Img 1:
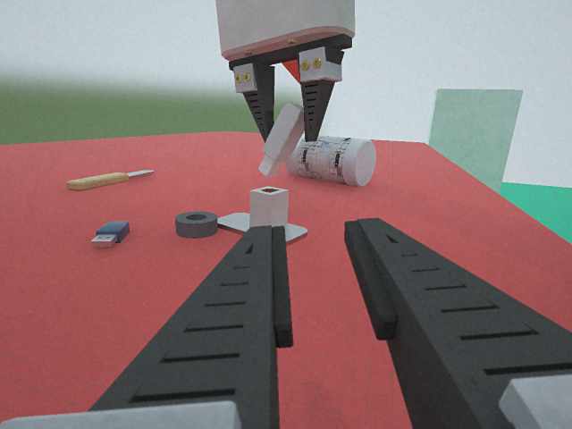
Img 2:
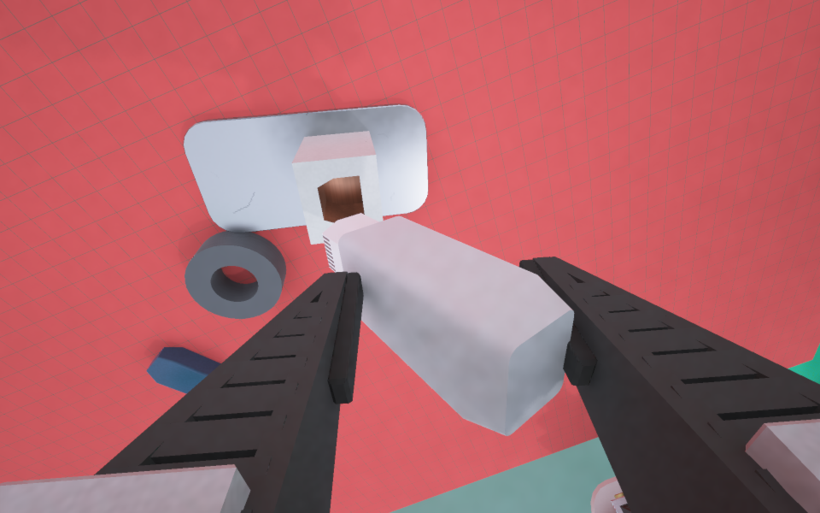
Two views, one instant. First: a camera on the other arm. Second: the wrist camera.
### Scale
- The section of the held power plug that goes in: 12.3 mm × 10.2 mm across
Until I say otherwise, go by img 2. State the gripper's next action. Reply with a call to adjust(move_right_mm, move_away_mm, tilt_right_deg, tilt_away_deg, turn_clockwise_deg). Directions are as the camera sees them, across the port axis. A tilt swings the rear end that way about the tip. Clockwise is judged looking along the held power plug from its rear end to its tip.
adjust(-1.0, -4.6, -26, 9, 0)
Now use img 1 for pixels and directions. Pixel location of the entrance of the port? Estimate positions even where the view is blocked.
(269, 190)
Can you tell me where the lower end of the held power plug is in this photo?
(266, 172)
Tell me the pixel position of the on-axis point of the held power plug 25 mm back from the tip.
(281, 143)
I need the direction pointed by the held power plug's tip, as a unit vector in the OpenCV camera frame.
[-0.45, 0.78, 0.44]
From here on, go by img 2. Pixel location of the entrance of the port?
(341, 202)
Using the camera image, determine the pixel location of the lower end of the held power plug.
(345, 243)
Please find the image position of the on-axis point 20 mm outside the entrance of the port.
(340, 237)
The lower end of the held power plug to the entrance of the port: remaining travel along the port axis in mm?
14.3 mm
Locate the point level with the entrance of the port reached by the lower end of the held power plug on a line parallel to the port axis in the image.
(345, 218)
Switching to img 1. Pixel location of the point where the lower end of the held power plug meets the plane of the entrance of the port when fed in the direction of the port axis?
(266, 191)
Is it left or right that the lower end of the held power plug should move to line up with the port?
right
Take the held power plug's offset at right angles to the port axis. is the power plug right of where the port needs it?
no
